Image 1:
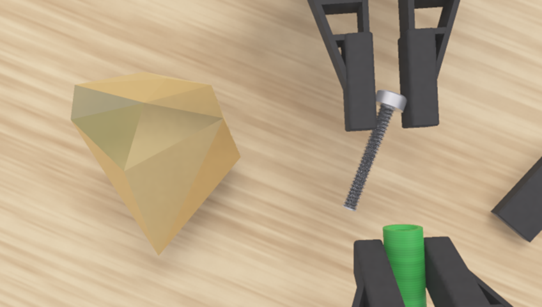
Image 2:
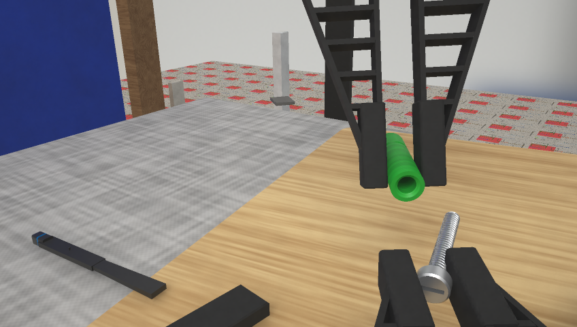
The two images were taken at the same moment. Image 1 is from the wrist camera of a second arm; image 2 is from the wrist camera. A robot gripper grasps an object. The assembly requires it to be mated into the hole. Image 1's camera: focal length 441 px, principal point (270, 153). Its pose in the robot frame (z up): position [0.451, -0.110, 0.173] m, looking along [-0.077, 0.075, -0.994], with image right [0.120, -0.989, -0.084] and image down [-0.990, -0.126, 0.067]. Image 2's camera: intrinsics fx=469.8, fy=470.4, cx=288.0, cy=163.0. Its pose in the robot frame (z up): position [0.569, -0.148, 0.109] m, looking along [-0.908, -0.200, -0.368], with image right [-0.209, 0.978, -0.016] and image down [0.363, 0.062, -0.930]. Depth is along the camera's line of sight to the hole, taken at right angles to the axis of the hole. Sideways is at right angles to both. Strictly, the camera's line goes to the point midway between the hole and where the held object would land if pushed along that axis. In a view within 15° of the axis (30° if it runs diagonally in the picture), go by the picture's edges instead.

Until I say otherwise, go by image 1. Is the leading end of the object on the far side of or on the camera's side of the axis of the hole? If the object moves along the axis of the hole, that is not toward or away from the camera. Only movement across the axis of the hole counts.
far side

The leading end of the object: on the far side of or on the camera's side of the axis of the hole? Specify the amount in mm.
7 mm to the far side

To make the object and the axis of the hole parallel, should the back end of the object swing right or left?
left
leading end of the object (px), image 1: (348, 209)
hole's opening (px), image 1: (402, 227)
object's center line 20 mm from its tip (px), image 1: (372, 148)
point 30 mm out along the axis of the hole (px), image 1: (397, 122)
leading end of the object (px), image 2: (452, 217)
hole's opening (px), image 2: (407, 186)
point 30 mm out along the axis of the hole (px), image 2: (430, 237)
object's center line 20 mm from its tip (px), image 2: (442, 251)
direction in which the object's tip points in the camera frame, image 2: [0.43, -0.40, 0.81]
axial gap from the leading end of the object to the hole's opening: 5 mm
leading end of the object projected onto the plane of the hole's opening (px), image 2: (448, 210)
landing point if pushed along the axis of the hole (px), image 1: (349, 223)
